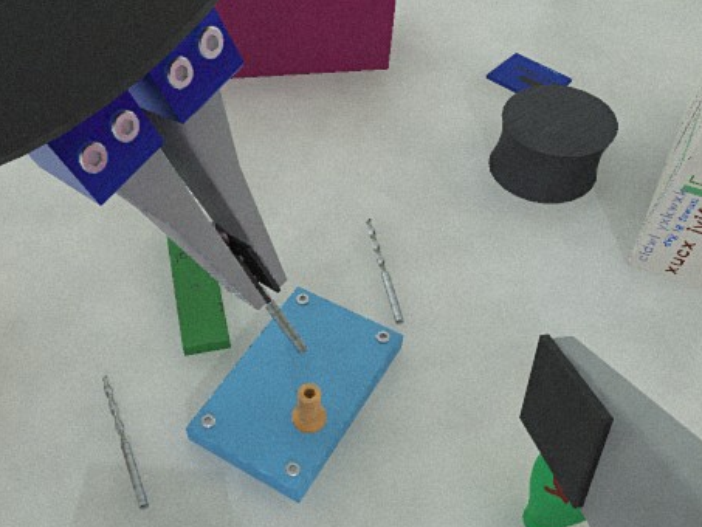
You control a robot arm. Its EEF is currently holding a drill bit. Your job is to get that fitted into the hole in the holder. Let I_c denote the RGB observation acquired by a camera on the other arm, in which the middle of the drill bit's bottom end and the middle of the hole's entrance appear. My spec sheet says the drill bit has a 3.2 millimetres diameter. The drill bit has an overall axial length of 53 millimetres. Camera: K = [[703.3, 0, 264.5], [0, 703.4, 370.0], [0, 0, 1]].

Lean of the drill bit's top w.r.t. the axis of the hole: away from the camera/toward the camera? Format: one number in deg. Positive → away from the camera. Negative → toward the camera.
2
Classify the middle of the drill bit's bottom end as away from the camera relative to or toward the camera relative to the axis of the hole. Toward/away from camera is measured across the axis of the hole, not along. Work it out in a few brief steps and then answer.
Lower end at [302, 349], hole at [309, 393]
Gap along the axis ≈ 18.7 mm
Pushed straight in, it lands at [302, 384]
Its miss has a component of 9.1 px away from the camera
Scale that way ≈ 2.73 px/mm
Offset = 9.1 / 2.73 = 3.3 mm
So: Away
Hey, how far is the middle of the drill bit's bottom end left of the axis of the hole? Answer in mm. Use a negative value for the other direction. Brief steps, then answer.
Lower end at [302, 349], hole at [309, 393]
Gap along the axis ≈ 18.7 mm
Pushed straight in, it lands at [302, 384]
Its miss has a component of 6.6 px left
Scale that way ≈ 3.22 px/mm
Offset = 6.6 / 3.22 = 2.0 mm
So: 2.0
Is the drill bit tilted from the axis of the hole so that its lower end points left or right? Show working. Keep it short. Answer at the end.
Lower end at [302, 349]
30 mm back along its center line: [256, 286]
If it were straight, that would be at [302, 282]
The difference has a component of 46.0 px left
At about 3.88 px/mm, that's 46.0 / 3.88 = 11.9 mm
Its top leans asin(11.9 / 30) = 23° that way, so its lower end points right
So: Right
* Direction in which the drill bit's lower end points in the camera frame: [0.44, 0.53, 0.73]
